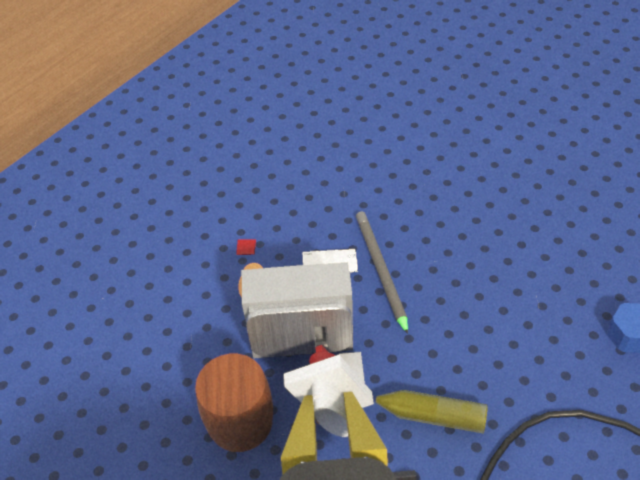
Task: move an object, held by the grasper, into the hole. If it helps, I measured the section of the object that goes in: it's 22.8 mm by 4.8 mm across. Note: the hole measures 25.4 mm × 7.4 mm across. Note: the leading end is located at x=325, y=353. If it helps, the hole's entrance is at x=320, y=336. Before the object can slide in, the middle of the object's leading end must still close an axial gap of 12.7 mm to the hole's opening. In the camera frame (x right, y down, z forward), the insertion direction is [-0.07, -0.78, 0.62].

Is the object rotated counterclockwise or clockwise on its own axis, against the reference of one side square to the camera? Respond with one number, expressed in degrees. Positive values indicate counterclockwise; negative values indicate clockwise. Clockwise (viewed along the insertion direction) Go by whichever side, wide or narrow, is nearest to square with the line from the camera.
+22

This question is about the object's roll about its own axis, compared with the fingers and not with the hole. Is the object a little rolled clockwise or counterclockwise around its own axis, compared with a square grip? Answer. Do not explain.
counterclockwise

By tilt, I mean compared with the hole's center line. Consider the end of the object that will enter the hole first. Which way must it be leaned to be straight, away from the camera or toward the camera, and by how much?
Toward the camera, 3°

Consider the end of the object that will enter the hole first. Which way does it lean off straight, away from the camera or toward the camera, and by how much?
Away from the camera, 3°

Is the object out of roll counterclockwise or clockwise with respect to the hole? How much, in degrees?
counterclockwise, 23°
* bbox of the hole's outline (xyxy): [314, 327, 326, 346]
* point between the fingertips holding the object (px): x=328, y=396
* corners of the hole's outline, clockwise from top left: x=314, y=327, x=325, y=327, x=326, y=345, x=316, y=346
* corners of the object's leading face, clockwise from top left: x=316, y=346, x=321, y=344, x=334, y=359, x=329, y=361
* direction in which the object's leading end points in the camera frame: [-0.09, -0.74, 0.67]
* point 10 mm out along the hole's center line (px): x=321, y=348
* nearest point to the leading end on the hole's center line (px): x=322, y=352
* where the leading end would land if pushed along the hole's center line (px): x=324, y=337
